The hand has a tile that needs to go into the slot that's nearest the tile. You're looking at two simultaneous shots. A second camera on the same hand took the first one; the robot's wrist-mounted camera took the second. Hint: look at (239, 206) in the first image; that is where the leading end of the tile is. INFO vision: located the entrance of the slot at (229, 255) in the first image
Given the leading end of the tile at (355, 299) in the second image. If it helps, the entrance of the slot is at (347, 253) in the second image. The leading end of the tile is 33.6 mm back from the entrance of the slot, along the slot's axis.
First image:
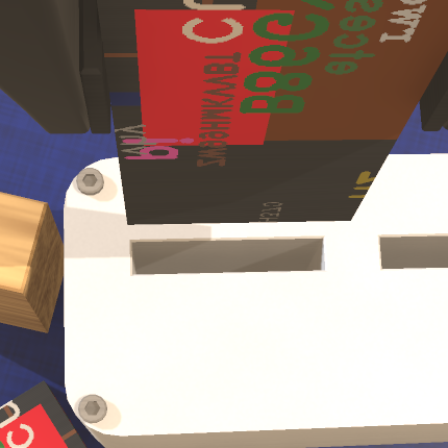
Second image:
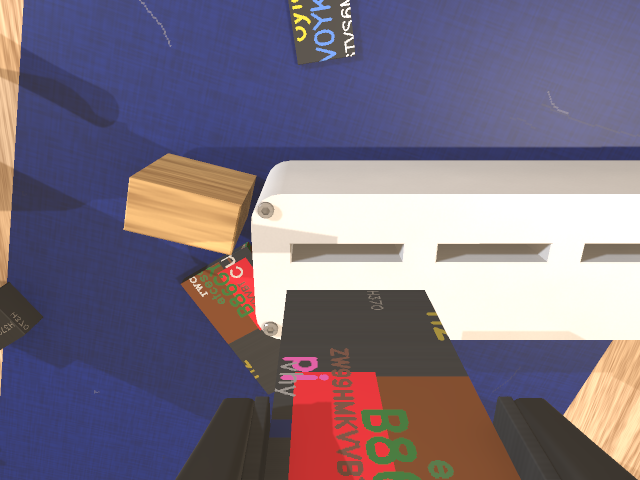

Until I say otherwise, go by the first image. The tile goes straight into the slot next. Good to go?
Yes. It's lined up and straight, so slide it straight in.
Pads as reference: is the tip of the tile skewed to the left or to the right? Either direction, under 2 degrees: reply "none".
none
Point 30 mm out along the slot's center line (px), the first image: (238, 212)
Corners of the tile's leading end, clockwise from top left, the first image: (126, 191), (348, 188), (350, 221), (127, 225)
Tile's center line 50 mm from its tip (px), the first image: (265, 84)
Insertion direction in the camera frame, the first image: [-0.10, 0.21, 0.97]
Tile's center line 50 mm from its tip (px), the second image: (379, 431)
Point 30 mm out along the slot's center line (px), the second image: (354, 293)
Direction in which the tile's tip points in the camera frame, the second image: [0.00, -0.36, 0.93]
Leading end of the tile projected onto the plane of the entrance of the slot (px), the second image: (346, 253)
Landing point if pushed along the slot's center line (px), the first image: (228, 255)
